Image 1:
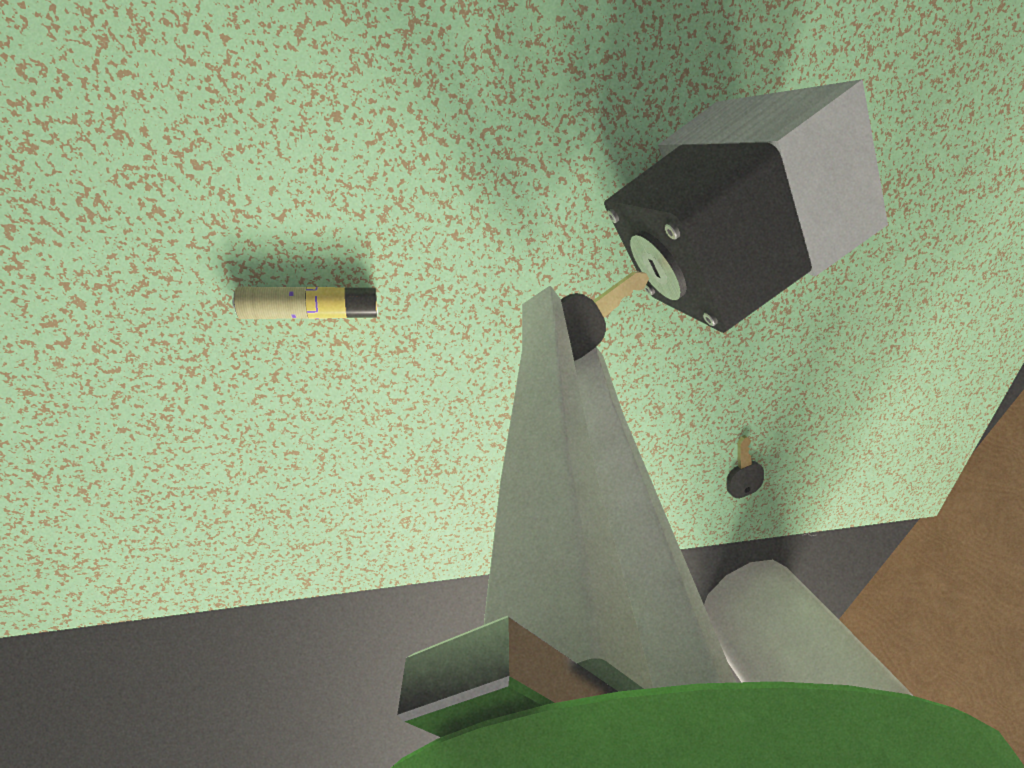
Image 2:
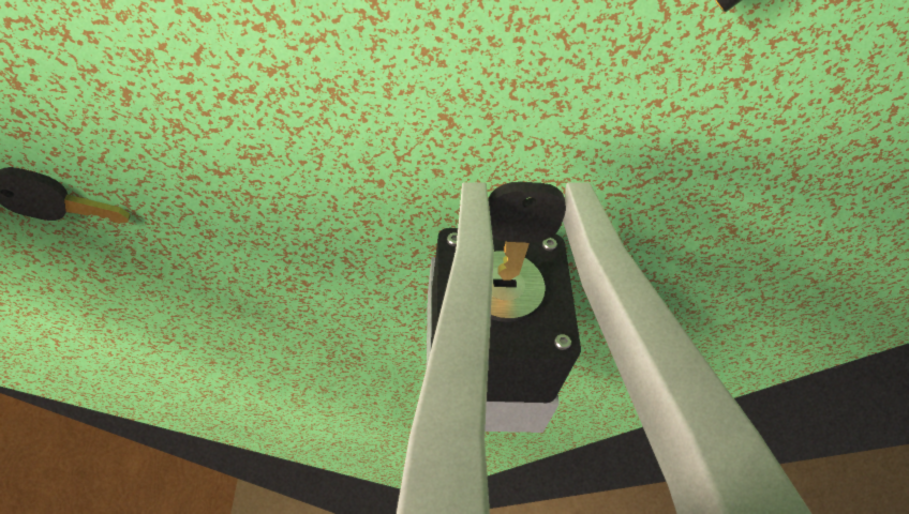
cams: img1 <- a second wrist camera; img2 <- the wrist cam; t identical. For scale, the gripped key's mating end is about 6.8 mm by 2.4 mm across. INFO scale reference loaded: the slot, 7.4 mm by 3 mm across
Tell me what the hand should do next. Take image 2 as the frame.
It's lined up and straight, so guide it straight in.
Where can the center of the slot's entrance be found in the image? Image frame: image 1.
(654, 268)
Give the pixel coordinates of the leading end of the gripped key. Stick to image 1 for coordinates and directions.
(645, 275)
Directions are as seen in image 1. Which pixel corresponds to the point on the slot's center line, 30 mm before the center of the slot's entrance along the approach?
(580, 322)
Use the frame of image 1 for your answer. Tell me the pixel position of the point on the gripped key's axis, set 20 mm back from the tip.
(596, 310)
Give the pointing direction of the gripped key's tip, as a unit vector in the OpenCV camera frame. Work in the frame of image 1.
[0.81, -0.59, -0.04]
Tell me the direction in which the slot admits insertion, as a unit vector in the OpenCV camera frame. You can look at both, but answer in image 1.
[0.81, -0.59, -0.04]
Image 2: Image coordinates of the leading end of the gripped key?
(506, 276)
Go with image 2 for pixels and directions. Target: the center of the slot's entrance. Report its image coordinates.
(504, 283)
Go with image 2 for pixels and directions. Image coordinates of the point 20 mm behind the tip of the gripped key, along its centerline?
(518, 236)
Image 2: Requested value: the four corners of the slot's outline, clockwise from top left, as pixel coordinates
(492, 278), (516, 279), (516, 287), (493, 286)
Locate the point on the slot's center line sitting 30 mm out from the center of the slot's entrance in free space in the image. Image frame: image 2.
(522, 221)
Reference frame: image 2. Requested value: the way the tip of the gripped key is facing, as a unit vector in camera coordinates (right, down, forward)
[-0.10, 0.59, 0.80]
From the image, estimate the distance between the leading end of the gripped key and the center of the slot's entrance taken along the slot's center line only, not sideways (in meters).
0.0035
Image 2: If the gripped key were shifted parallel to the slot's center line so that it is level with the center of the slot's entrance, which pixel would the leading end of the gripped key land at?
(504, 283)
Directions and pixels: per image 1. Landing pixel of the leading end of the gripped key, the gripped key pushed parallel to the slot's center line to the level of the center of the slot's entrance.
(654, 268)
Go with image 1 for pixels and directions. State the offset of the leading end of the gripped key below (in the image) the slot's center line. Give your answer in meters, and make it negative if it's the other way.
0.0001
